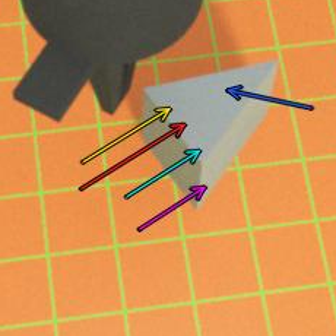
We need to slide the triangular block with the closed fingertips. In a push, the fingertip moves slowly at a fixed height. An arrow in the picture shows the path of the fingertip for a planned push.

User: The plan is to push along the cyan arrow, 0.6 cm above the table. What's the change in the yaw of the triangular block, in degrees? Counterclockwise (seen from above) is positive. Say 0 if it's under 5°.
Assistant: 0

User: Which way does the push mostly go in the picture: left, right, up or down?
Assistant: right
